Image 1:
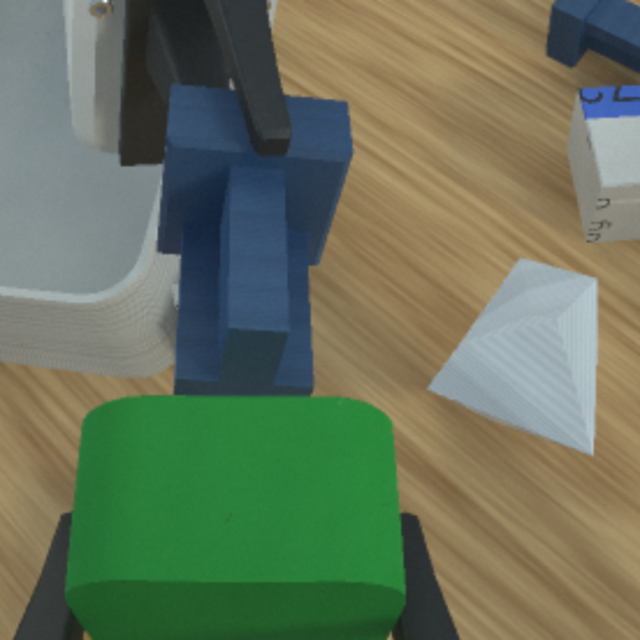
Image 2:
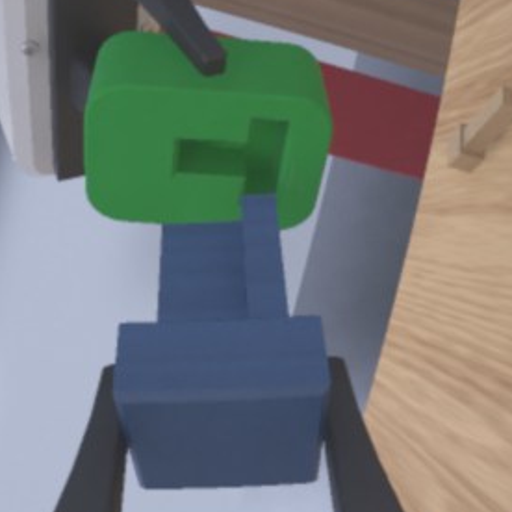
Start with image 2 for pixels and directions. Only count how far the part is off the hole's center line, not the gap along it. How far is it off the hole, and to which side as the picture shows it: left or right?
2.3 mm to the left

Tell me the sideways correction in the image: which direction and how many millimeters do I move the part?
Right, 2.3 mm

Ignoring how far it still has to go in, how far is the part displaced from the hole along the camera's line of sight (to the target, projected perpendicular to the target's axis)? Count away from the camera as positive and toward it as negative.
+1.8 mm

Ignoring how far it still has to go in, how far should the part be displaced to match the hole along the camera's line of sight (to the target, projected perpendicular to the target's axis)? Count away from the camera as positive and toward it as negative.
-1.8 mm

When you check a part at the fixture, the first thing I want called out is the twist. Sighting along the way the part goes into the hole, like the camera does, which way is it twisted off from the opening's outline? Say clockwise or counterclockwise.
counterclockwise
